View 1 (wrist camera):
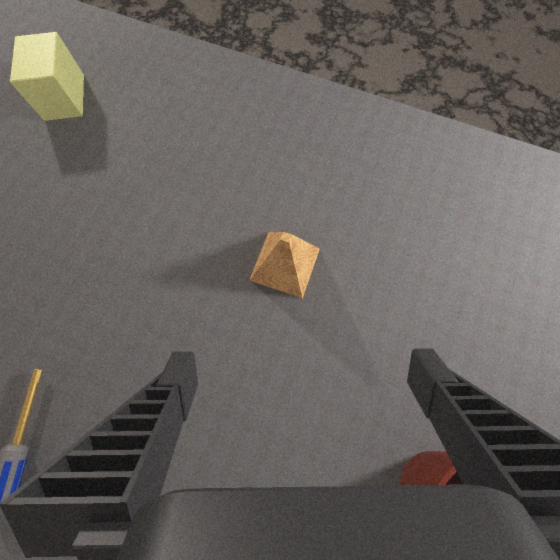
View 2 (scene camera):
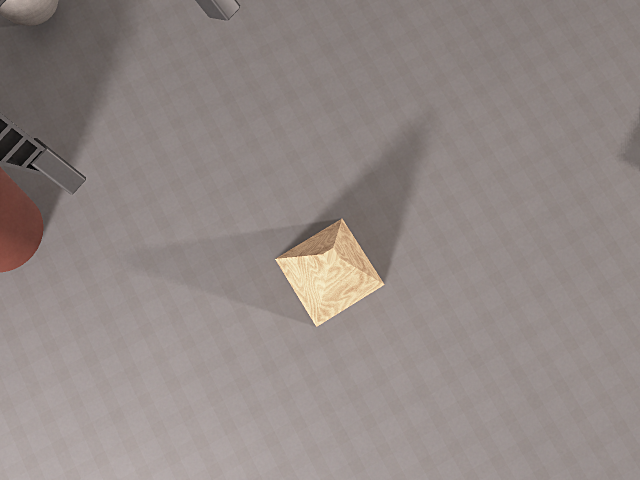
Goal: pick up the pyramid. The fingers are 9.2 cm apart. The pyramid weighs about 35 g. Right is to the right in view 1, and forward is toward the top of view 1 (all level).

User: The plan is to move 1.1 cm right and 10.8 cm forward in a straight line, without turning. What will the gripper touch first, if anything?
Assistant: Nothing
